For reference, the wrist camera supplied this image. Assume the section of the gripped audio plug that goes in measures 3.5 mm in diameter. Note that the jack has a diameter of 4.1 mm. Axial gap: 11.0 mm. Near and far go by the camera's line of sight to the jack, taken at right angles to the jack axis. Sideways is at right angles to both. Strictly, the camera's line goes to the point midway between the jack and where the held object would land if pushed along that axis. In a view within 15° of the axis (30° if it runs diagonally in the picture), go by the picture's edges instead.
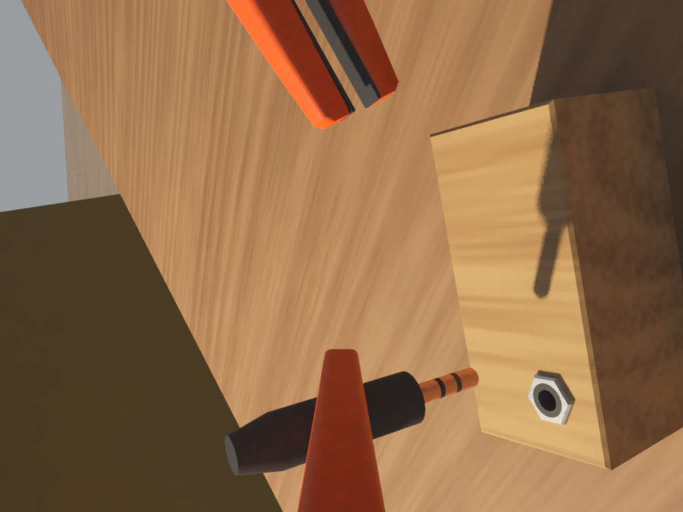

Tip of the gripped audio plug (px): (474,376)
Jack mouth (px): (547,400)
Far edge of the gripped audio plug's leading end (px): (471,378)
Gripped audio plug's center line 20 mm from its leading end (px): (379,407)
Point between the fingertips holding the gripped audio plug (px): (341,406)
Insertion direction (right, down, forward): [0.83, -0.20, 0.51]
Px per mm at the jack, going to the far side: 3.8
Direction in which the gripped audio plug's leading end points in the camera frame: [0.88, -0.18, 0.44]
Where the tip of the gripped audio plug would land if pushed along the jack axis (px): (516,358)
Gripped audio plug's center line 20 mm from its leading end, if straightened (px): (386,412)

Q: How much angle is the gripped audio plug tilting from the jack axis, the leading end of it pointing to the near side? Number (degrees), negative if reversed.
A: 4

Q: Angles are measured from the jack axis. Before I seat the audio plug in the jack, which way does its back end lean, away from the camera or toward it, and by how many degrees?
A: Away from the camera, by 4 degrees.

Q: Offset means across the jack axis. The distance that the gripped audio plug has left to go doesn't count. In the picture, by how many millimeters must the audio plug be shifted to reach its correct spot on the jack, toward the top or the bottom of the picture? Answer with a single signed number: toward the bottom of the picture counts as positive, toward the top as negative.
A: +9.0 mm

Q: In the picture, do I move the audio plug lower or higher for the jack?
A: Move it lower in the picture.

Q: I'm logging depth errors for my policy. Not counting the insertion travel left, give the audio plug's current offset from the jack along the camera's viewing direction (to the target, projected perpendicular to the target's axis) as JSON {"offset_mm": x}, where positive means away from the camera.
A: {"offset_mm": 2.3}

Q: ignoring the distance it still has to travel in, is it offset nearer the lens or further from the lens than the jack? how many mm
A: further from the lens, 2.3 mm

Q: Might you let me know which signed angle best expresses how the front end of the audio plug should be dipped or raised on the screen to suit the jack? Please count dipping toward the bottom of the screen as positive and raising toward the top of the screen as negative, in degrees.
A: -4°
